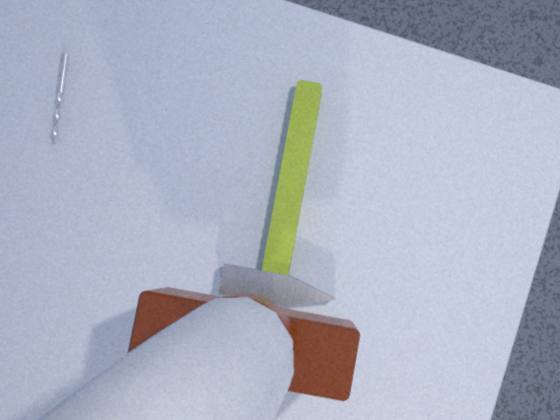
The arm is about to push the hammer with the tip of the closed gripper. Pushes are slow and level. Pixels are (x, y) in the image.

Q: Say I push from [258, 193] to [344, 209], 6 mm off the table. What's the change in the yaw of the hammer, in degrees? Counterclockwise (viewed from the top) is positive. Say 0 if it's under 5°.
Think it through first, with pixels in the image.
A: In the image, it goes mostly right.
The center of mass is at [271, 275].
The push's line passes above the center of mass.
Pushing right, above the center of mass, turns it clockwise.
Answer: -47
